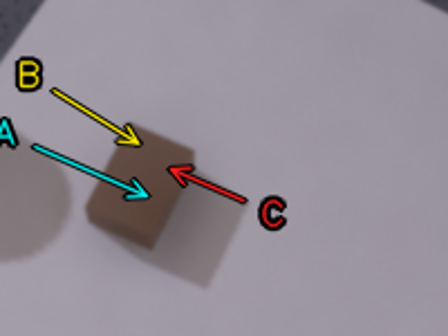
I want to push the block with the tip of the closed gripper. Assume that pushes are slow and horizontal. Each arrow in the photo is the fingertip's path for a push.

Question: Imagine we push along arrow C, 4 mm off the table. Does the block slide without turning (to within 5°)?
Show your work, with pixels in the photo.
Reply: The push goes from [244, 200] to [171, 169].
In the photo, it goes mostly left.
The center of mass is at [141, 186]. Projected to the push's height, it's at [141, 191].
The push's line passes above the center of mass.
Pushing left, above the center of mass, turns it counterclockwise.
Answer: No
